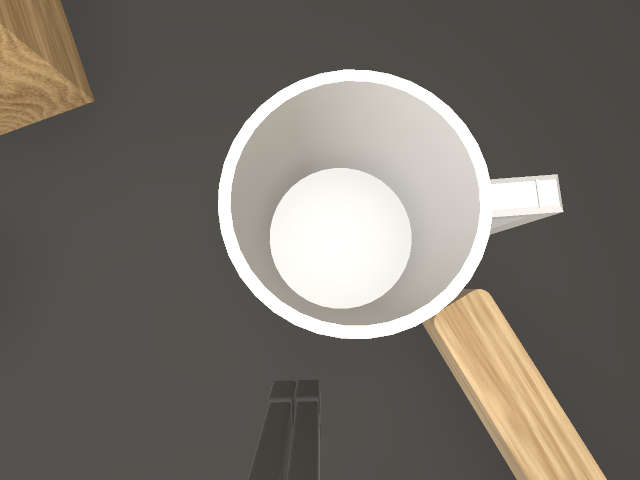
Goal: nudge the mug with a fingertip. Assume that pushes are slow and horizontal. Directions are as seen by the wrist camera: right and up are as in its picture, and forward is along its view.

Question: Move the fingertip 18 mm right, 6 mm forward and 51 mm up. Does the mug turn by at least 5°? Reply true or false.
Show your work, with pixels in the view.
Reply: The push goes from [296, 399] to [341, 267].
In the view, it goes mostly up.
The center of mass is at [359, 225].
The push's line passes through the center of mass.
Pushing up, through the center of mass, slides it with almost no turn.
Answer: false

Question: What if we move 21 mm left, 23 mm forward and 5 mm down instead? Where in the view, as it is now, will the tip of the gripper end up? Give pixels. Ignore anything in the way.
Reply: [252, 390]
